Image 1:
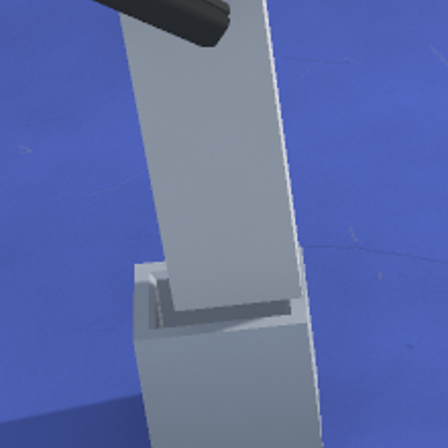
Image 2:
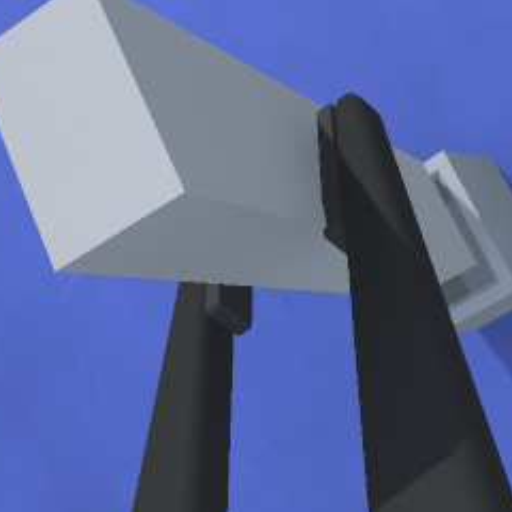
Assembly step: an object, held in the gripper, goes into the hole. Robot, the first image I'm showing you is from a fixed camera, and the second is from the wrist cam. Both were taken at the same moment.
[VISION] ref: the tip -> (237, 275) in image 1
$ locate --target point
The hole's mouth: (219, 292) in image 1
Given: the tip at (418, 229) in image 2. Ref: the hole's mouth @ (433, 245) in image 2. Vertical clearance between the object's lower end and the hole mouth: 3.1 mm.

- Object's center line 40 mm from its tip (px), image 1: (208, 96)
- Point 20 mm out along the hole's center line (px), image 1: (204, 193)
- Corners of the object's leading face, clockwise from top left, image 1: (172, 253), (297, 240), (302, 297), (174, 311)
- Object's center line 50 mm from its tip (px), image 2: (322, 199)
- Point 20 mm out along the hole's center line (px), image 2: (386, 246)
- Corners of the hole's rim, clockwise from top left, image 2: (378, 213), (436, 177), (492, 280), (431, 314)
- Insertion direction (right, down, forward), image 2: [0.51, 0.07, 0.85]
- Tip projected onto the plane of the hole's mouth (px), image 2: (425, 229)
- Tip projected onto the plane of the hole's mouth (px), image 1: (239, 290)
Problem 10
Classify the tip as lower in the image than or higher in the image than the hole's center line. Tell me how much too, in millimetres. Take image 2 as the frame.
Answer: Higher, 3 mm
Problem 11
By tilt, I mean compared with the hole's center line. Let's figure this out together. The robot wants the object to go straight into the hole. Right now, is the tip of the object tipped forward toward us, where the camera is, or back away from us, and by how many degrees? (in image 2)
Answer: Back away from us, 8.4 degrees.
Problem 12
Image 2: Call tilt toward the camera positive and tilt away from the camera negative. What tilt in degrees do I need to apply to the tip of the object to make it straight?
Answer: +8.4°
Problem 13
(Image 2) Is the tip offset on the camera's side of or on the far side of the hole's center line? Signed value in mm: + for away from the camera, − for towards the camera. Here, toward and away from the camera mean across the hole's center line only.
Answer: +2
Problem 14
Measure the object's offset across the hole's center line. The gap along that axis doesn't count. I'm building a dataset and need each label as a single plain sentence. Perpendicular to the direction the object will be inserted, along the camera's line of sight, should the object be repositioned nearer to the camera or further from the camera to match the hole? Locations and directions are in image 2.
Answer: It should be repositioned nearer to the camera.
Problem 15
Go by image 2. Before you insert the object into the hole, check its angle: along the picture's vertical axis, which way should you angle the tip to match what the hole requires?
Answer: Up
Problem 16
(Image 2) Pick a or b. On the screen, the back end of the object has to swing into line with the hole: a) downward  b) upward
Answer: a
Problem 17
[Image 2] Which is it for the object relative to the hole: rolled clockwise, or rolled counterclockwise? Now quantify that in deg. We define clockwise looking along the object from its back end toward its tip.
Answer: 0.0 deg
